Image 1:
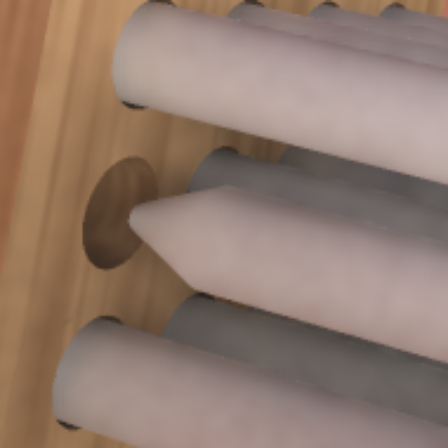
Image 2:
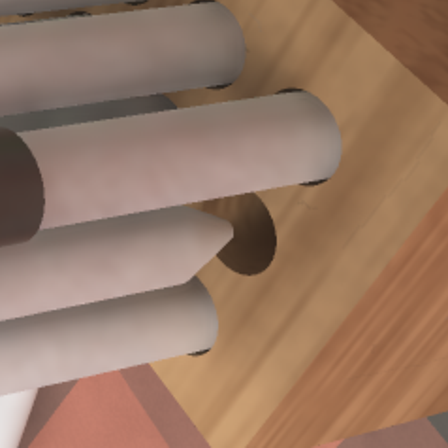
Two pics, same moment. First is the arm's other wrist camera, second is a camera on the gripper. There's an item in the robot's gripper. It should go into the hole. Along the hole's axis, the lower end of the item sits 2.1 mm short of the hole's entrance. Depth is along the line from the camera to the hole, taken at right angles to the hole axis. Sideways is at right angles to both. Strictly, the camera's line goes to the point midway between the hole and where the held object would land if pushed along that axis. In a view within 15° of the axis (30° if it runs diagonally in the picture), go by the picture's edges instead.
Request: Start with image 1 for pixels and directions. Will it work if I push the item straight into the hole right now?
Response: Yes. It's lined up and straight, so push it straight in.
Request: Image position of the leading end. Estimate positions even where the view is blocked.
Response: (137, 216)
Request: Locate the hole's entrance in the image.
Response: (120, 212)
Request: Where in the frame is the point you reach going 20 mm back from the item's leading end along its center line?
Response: (288, 258)
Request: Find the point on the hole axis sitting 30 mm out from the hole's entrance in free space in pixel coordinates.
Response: (350, 278)
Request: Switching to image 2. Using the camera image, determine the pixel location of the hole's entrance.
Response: (238, 228)
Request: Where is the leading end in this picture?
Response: (225, 229)
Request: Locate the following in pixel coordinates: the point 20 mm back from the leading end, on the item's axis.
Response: (109, 251)
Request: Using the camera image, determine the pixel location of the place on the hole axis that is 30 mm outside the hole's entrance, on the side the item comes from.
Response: (63, 261)
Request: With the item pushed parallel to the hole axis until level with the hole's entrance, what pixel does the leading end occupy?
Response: (237, 227)
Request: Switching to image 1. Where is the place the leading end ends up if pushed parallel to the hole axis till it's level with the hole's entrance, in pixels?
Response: (122, 212)
